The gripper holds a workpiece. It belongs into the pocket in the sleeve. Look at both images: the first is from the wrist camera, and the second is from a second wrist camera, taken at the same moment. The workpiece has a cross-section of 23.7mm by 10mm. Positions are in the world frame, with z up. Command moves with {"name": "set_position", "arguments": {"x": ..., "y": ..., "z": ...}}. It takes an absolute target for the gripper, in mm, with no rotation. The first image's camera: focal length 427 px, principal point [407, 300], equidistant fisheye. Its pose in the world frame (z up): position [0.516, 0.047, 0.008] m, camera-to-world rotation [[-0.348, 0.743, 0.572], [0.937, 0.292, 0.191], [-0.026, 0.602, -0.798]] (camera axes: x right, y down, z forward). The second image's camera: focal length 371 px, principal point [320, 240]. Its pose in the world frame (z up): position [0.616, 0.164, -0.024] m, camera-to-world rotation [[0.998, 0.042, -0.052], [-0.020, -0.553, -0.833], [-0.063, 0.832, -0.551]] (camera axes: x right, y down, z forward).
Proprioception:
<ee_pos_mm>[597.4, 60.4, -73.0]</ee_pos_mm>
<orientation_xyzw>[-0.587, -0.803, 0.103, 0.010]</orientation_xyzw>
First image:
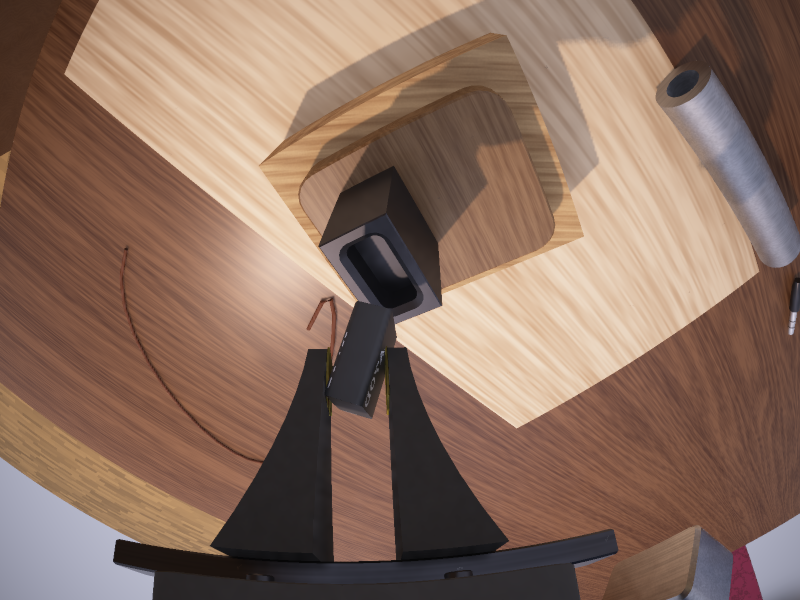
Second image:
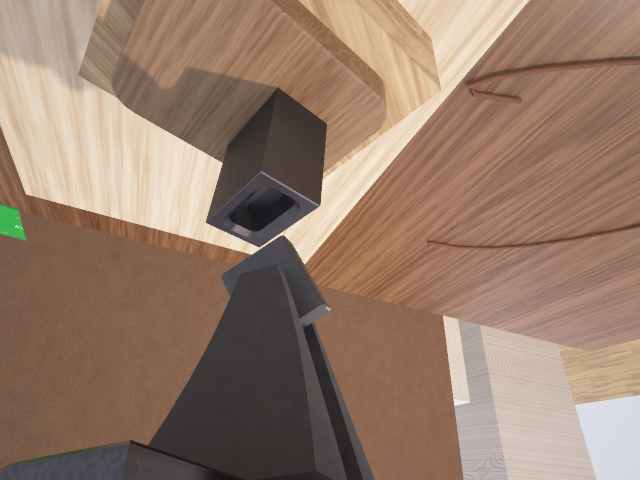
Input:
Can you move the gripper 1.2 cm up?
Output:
{"name": "set_position", "arguments": {"x": 597.4, "y": 60.4, "z": -61.0}}
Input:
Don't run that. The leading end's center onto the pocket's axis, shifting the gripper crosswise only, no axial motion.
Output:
{"name": "set_position", "arguments": {"x": 595.3, "y": 59.7, "z": -73.0}}
